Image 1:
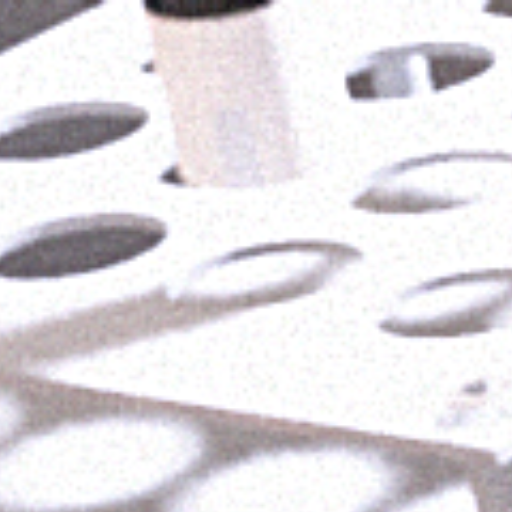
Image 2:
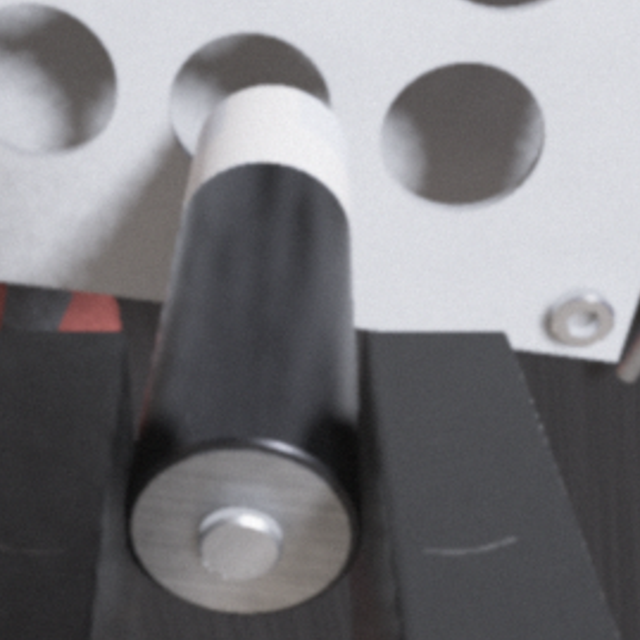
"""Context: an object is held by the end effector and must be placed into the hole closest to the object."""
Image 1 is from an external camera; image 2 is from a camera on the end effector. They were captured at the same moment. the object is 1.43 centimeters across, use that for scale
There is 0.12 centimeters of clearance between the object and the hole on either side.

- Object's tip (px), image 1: (268, 162)
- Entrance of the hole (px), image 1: (268, 273)
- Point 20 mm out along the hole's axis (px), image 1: (218, 44)
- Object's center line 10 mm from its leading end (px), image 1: (241, 48)
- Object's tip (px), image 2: (271, 155)
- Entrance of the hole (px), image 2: (249, 111)
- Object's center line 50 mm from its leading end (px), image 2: (240, 535)
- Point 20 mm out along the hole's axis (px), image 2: (237, 201)
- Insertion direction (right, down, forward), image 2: [0.06, -0.50, 0.86]
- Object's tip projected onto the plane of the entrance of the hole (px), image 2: (275, 113)
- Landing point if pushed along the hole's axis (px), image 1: (293, 276)
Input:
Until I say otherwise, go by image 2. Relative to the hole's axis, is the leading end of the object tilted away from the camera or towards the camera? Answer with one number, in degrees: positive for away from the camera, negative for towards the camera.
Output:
-2
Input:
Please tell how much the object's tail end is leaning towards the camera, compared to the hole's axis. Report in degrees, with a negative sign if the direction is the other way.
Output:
-2
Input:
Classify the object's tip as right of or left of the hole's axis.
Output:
Right
